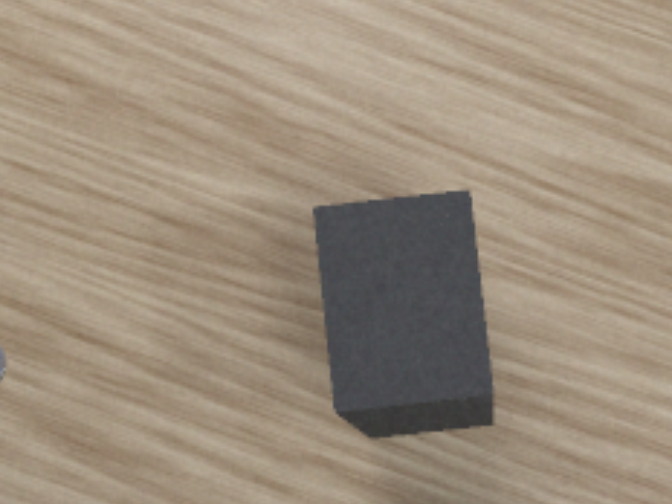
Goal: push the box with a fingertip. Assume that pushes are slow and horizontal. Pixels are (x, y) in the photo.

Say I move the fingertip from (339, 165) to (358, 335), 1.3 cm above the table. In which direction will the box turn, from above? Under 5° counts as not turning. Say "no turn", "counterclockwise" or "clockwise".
counterclockwise
